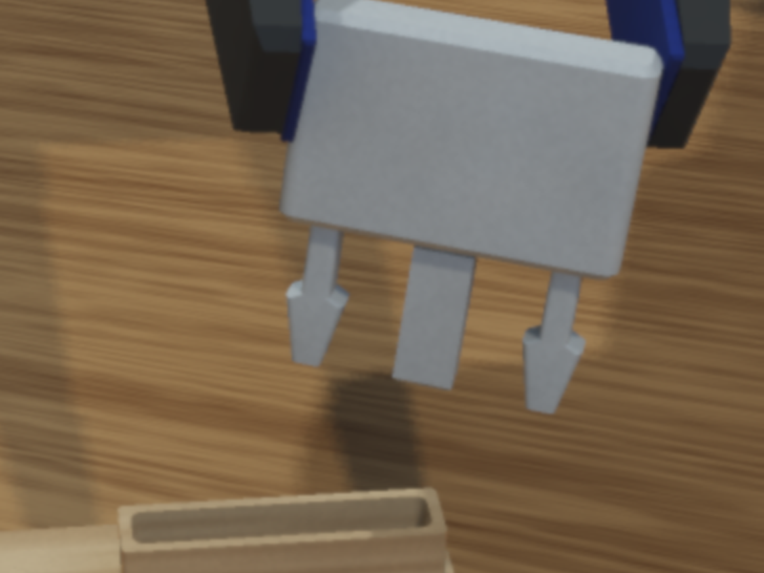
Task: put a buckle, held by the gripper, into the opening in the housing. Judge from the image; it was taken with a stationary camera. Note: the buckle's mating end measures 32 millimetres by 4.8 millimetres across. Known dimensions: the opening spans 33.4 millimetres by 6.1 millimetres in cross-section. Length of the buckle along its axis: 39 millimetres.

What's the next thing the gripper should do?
Swing the buckle's back end 7° to the left and 6° nearer to the camera, pivoting on its leading end. Roll it 19° anticlockwise, as seen from its back end. Move the buckle 15 mm to the left and 3 mm nearer to the camera. Then guide it straight in.
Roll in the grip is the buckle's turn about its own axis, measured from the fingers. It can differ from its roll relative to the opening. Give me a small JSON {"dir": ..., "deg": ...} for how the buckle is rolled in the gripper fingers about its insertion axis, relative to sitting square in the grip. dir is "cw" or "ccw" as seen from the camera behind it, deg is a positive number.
{"dir": "cw", "deg": 19}
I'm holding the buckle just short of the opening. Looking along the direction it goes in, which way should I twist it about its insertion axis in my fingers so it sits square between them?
Counterclockwise
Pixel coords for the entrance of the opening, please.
[280, 519]
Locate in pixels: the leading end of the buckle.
[424, 378]
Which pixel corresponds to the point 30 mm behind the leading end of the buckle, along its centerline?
[469, 116]
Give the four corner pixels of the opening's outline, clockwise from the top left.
[130, 512], [425, 495], [433, 526], [133, 544]
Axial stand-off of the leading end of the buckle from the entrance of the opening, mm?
17 mm
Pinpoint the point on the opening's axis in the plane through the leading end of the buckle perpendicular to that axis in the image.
[281, 391]
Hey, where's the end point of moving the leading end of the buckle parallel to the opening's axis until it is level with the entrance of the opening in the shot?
[418, 506]
